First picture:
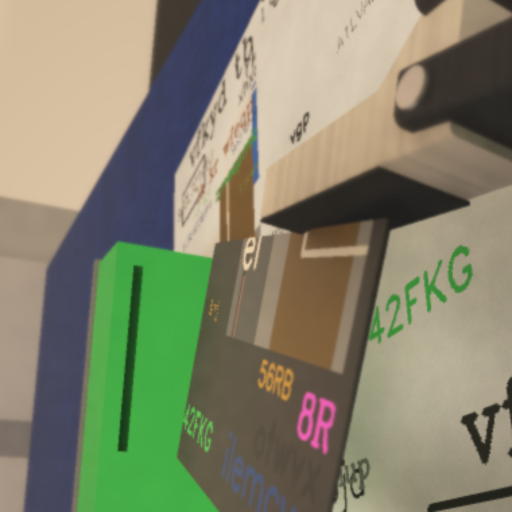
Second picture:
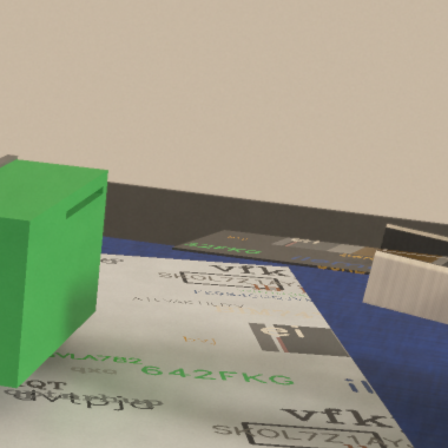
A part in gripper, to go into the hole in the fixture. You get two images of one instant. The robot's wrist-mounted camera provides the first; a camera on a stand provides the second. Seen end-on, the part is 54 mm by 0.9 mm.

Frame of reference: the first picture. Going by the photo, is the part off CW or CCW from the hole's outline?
It's off 3° CW.

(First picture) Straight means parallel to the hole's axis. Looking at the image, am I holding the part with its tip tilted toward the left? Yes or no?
No

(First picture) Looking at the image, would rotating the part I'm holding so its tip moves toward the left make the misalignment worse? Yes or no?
No

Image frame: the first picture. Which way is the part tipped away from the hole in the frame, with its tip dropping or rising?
rising

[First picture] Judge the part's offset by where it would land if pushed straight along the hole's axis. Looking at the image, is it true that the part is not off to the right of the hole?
No

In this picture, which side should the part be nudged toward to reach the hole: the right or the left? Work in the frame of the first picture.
It should be nudged toward the left.
